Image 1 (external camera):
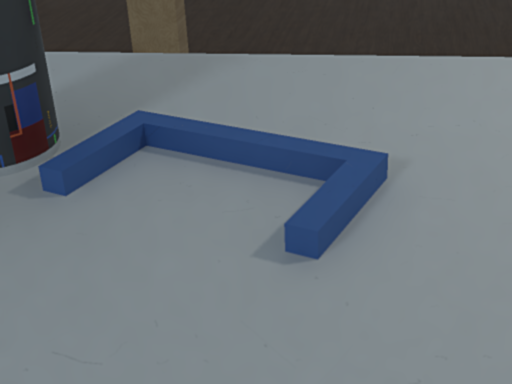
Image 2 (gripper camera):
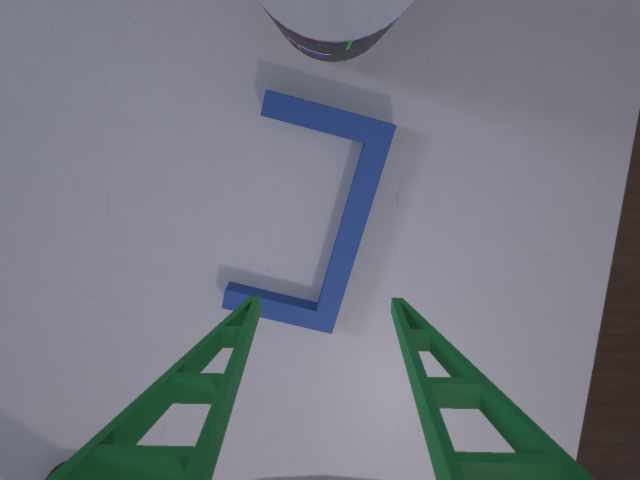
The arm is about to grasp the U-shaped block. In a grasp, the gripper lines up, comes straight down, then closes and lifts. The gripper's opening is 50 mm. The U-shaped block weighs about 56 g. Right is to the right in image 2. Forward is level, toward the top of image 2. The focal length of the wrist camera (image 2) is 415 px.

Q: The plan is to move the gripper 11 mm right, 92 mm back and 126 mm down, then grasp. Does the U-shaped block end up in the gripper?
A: No.
